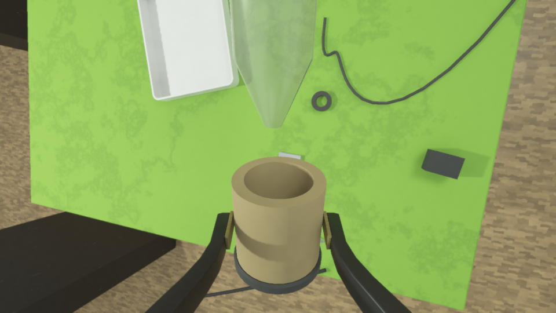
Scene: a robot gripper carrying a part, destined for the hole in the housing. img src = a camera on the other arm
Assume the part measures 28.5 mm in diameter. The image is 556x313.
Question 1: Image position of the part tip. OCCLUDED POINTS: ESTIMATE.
(273, 125)
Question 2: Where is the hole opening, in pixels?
(278, 178)
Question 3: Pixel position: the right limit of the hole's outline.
(313, 178)
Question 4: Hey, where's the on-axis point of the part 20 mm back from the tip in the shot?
(273, 74)
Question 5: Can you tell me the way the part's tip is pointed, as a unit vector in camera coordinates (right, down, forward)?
[-0.01, 0.88, 0.47]
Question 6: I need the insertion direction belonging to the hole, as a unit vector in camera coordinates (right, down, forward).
[-0.01, 0.88, 0.47]
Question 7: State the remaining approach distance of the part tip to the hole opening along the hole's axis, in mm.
23.7 mm
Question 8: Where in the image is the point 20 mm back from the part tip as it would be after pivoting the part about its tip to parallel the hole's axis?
(273, 74)
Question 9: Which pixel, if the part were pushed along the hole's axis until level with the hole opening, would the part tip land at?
(272, 175)
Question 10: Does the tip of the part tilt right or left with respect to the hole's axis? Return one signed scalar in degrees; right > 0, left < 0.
0
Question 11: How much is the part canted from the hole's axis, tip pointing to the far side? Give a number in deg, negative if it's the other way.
0
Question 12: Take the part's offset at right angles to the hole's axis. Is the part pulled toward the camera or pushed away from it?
pushed
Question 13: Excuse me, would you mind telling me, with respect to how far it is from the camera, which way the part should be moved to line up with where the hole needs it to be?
Nearer the camera
